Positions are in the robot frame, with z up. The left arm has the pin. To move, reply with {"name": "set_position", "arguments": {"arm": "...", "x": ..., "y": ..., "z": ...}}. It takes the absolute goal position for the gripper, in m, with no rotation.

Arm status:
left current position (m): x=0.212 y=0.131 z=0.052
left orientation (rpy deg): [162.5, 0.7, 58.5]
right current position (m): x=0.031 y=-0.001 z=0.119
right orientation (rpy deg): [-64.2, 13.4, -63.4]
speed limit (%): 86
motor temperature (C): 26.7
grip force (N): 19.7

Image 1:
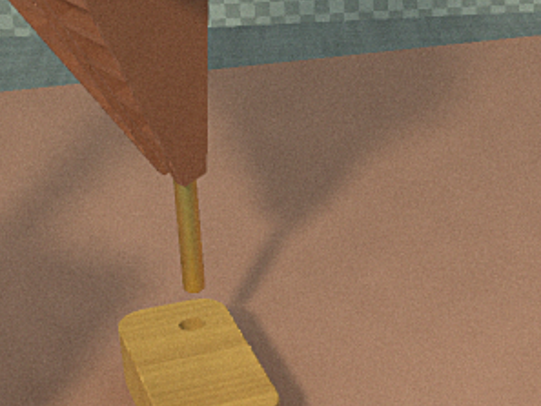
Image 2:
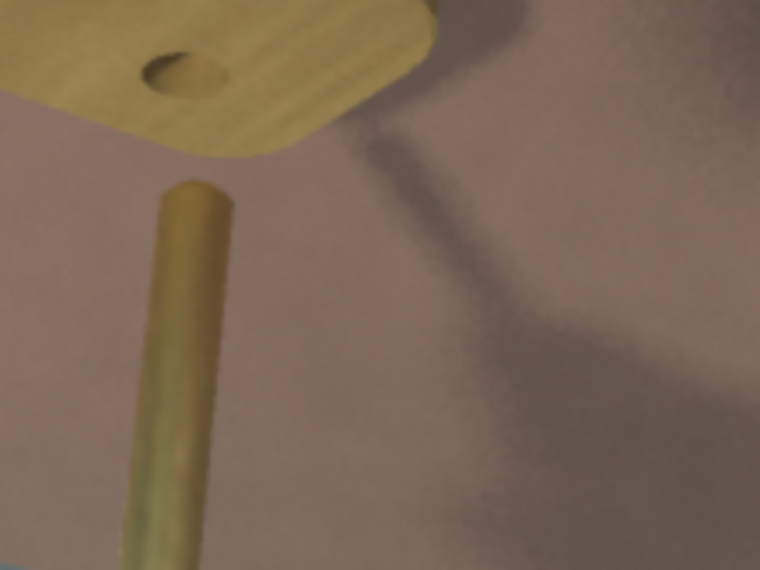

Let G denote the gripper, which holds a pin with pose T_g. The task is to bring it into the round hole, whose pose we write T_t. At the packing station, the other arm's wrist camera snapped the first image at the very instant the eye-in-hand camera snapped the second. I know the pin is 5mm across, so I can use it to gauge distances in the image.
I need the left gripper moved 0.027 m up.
{"name": "set_position", "arguments": {"arm": "left", "x": 0.212, "y": 0.131, "z": 0.079}}
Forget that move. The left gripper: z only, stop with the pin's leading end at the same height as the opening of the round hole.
{"name": "set_position", "arguments": {"arm": "left", "x": 0.212, "y": 0.131, "z": 0.045}}
